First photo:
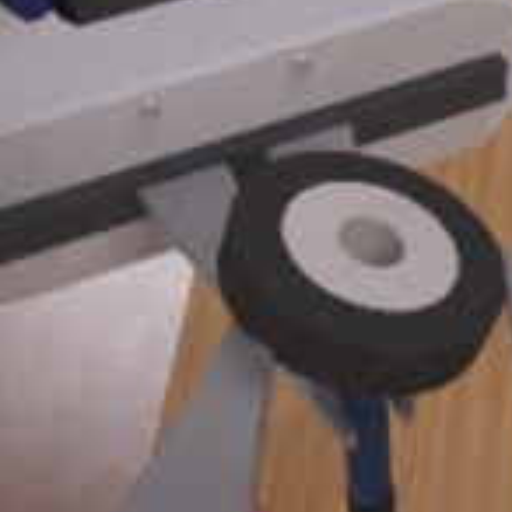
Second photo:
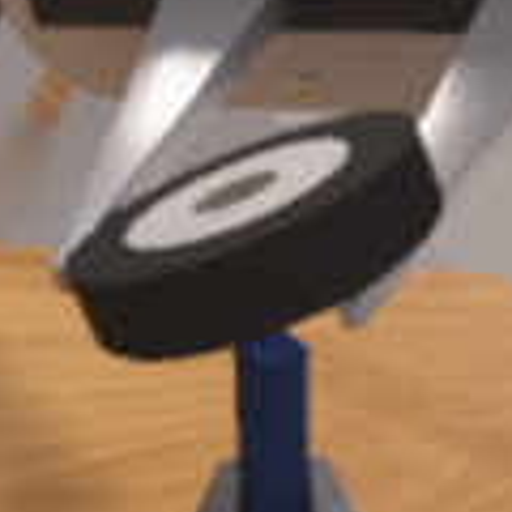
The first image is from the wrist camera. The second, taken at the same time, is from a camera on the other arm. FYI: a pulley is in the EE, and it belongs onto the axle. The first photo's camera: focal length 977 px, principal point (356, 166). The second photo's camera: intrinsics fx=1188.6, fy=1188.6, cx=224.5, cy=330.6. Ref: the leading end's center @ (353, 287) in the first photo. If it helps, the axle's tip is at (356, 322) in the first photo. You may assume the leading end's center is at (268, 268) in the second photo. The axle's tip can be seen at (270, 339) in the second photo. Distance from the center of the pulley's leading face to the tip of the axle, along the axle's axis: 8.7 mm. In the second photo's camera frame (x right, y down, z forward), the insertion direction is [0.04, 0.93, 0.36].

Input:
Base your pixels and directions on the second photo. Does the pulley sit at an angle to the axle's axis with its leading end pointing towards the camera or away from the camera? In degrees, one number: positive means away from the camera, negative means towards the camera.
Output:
1
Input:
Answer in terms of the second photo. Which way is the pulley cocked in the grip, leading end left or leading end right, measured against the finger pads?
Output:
right
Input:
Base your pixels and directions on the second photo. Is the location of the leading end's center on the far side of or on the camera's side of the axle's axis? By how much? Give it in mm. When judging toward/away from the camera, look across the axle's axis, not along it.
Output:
camera's side, 0.2 mm
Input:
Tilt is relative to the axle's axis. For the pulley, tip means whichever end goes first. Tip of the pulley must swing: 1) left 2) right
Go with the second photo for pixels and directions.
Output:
1
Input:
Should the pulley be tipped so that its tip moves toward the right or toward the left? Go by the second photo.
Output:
Its tip should move toward the left.
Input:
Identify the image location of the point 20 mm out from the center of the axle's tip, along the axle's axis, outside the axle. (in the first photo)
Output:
(349, 241)
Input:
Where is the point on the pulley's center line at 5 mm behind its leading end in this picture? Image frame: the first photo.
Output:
(362, 264)
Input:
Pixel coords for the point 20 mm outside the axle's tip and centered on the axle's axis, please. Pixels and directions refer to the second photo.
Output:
(266, 170)
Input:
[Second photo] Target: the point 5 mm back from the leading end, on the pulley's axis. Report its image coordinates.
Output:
(251, 229)
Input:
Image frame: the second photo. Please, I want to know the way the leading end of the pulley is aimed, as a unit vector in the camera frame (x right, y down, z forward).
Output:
[0.38, 0.86, 0.33]
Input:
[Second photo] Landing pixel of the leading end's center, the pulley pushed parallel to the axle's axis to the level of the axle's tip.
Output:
(270, 340)
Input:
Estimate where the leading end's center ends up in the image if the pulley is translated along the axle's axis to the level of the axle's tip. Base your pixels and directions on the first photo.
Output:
(356, 321)
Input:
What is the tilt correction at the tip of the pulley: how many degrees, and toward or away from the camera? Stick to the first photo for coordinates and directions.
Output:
8° away from the camera
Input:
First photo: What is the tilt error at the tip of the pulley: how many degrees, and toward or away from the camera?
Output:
8° toward the camera
